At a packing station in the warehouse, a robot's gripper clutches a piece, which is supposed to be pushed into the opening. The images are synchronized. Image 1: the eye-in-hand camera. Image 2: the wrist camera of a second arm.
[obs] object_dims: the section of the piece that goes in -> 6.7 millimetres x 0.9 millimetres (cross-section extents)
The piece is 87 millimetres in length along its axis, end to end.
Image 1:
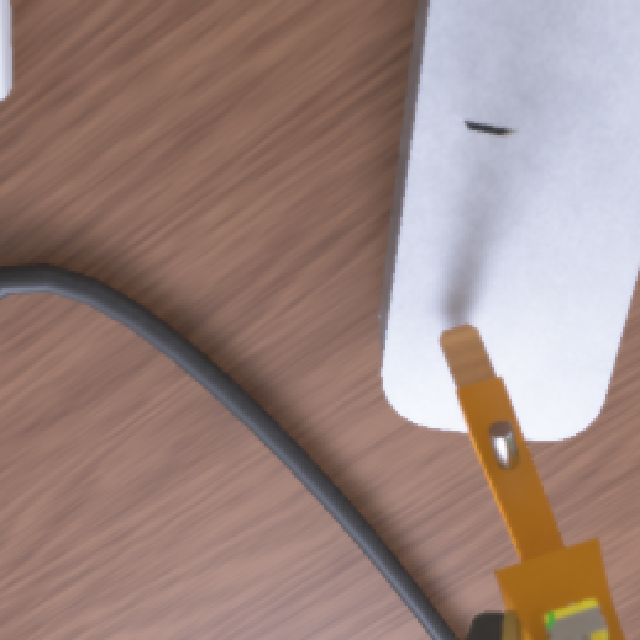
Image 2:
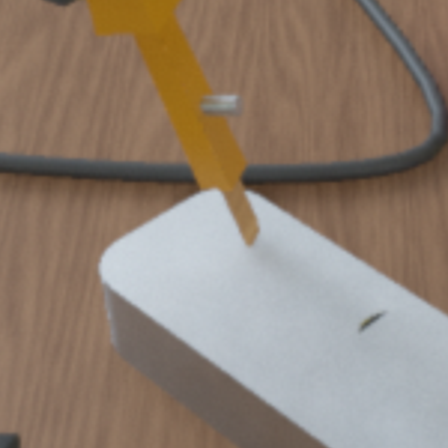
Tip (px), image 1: (455, 328)
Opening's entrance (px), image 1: (486, 129)
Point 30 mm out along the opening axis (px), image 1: (509, 209)
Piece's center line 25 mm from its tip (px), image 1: (496, 435)
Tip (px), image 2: (253, 240)
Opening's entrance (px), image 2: (372, 319)
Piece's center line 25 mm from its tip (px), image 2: (208, 141)
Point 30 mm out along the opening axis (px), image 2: (374, 192)
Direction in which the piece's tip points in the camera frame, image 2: [0.23, 0.66, 0.71]
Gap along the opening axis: 0.5 mm
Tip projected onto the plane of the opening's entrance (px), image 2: (254, 242)
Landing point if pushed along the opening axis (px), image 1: (455, 326)
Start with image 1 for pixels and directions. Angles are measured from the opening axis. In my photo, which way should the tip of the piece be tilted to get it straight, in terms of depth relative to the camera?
Away from the camera
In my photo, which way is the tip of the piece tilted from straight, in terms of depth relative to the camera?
Toward the camera
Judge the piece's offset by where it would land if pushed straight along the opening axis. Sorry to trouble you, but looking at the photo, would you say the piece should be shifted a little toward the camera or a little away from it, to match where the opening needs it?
toward
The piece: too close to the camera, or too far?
Too far
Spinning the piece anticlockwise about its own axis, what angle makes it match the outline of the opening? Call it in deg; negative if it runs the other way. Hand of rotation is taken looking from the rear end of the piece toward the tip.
-23
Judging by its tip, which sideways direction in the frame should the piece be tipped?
Right
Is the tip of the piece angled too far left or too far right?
Too far left
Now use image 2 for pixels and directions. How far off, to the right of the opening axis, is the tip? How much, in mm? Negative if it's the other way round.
-22.1
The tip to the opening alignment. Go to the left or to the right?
Right
